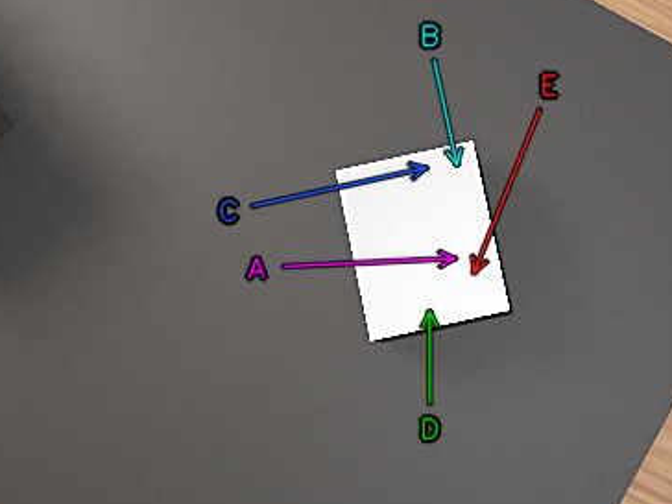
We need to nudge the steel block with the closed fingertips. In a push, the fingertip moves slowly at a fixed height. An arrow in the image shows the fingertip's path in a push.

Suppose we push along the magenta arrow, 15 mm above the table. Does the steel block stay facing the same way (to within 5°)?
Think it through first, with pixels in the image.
The push goes from [283, 266] to [454, 258].
In the image, it goes mostly right.
The center of mass is at [427, 244].
The push's line passes below the center of mass.
Pushing right, below the center of mass, turns it counterclockwise.
Answer: No
